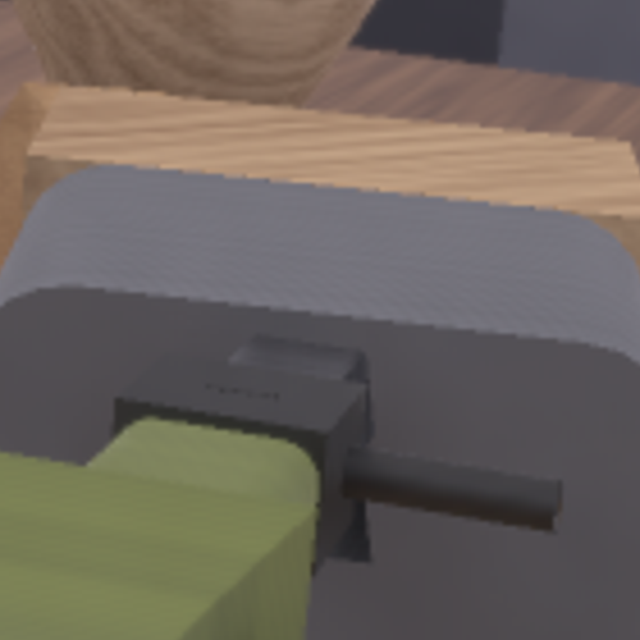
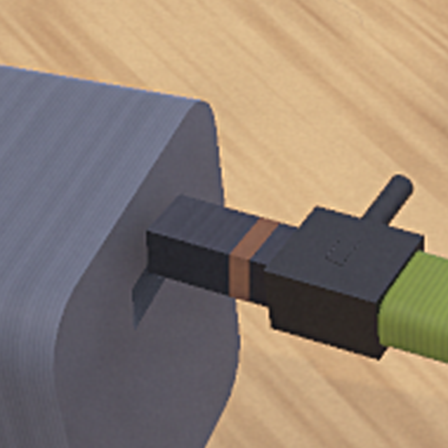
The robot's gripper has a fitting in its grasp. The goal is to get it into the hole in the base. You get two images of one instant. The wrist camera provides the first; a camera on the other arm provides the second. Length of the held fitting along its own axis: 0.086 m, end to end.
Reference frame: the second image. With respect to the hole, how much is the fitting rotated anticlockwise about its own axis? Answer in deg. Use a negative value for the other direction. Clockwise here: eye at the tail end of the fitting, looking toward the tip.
0
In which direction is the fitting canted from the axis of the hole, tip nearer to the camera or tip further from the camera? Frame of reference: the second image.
further
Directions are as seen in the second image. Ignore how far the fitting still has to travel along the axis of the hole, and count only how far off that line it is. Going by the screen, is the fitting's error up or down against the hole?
The error is up on the screen.
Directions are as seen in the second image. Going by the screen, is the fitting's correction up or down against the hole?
The correction is down on the screen.
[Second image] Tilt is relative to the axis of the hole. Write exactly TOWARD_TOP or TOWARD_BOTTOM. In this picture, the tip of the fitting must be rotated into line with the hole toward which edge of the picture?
TOWARD_BOTTOM
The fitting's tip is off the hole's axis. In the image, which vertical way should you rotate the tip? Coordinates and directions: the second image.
Down
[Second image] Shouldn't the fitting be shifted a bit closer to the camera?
No
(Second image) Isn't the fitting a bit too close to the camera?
Yes
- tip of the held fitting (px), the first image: [307, 381]
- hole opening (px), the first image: [300, 513]
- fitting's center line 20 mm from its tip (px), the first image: [227, 471]
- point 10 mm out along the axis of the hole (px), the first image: [295, 572]
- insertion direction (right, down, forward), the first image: [0.22, -0.14, 0.97]
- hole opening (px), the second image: [147, 286]
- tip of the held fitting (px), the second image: [165, 229]
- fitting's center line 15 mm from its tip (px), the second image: [317, 273]
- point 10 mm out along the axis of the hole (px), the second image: [251, 306]
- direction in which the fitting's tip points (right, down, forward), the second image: [-0.93, -0.27, 0.24]
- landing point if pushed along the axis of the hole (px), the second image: [135, 224]
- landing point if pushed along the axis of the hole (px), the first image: [308, 367]
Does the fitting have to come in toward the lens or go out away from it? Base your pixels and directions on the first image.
out
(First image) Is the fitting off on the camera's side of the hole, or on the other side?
the camera's side
